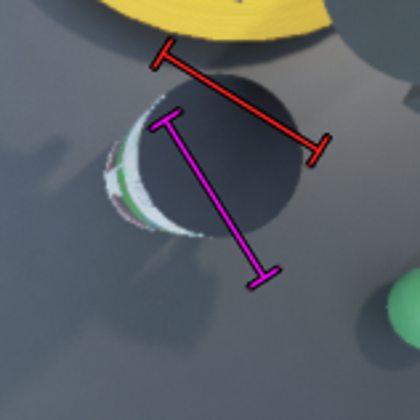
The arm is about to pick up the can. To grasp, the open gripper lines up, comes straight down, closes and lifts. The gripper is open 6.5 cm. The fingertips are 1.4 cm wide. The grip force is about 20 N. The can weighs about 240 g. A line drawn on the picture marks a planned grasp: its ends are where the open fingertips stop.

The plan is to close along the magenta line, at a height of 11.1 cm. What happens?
A finger hits the can on the way in.
